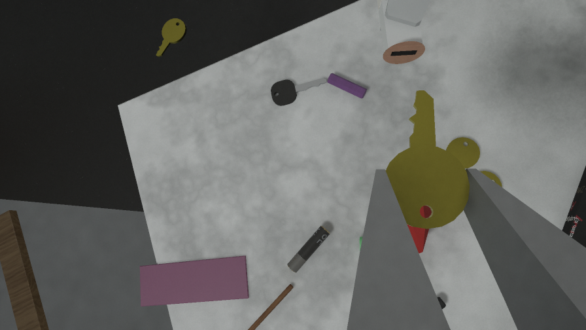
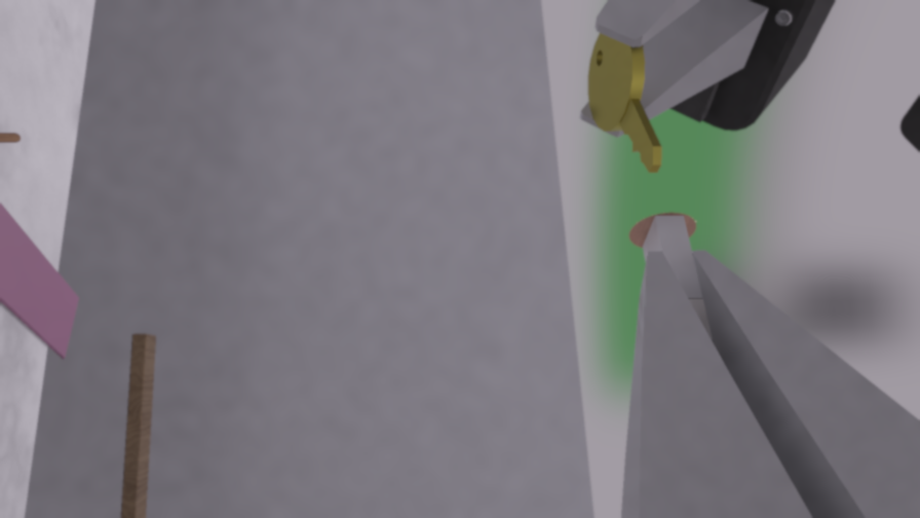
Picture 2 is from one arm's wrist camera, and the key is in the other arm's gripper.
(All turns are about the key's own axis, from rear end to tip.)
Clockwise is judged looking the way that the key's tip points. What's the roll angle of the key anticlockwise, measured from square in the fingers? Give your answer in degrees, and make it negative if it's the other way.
9
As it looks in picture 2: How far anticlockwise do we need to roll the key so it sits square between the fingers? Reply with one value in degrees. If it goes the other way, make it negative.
9
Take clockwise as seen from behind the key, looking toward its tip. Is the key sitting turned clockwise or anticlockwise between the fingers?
Anticlockwise
